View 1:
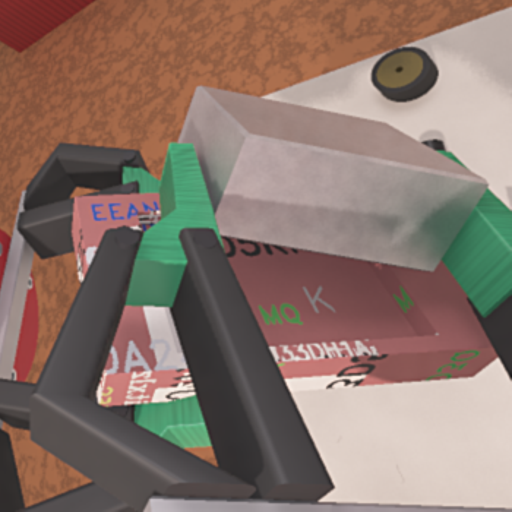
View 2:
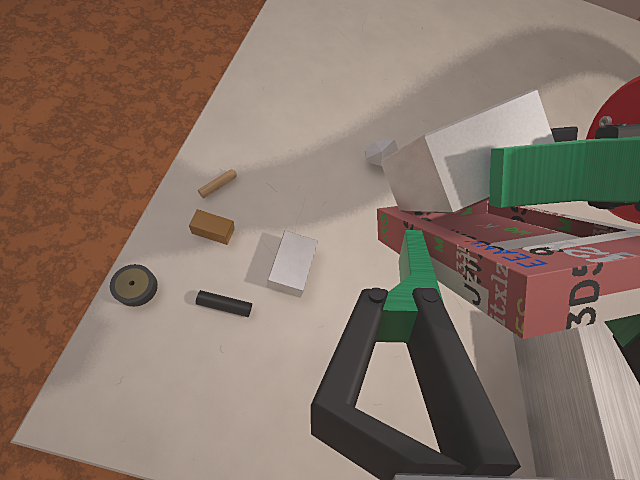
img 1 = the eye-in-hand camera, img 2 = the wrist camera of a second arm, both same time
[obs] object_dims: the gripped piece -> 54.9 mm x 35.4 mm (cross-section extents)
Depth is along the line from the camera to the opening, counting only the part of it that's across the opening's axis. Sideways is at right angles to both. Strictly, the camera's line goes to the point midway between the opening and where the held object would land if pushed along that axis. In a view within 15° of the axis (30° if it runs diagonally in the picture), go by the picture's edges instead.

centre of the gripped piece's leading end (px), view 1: [286, 214]
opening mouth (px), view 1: [271, 266]
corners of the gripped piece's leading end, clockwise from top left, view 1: [172, 167], [345, 199], [426, 271], [209, 234]
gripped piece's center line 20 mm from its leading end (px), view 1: [319, 145]
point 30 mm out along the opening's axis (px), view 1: [315, 184]
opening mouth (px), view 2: [493, 219]
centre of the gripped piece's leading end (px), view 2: [464, 194]
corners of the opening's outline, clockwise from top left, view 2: [404, 212], [488, 201], [627, 230], [502, 250]
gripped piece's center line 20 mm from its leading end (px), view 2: [445, 144]
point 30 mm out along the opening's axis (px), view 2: [497, 135]
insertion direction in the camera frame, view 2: [0.09, 0.96, 0.26]
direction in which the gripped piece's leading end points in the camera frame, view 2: [0.39, 0.92, 0.10]
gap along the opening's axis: 10 mm
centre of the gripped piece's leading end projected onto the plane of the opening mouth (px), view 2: [463, 220]
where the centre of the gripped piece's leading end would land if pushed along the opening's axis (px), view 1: [274, 238]
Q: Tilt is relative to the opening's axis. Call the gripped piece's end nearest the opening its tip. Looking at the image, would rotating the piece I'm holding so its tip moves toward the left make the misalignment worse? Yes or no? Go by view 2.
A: No
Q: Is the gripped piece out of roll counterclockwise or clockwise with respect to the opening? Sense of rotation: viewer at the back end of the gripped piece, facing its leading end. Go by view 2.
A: clockwise
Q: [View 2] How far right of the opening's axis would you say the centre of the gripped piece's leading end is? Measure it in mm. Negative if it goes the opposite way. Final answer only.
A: -10
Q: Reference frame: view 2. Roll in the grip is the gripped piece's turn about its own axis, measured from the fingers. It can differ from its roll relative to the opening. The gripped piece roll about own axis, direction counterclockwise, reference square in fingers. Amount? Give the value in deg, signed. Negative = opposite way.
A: 2
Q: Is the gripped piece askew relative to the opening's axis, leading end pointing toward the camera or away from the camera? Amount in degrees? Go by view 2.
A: 0°
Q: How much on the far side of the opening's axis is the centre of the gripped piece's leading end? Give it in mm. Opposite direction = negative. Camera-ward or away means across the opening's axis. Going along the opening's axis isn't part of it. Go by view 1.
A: 10
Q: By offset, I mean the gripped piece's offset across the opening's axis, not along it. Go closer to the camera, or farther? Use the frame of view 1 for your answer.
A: Closer.
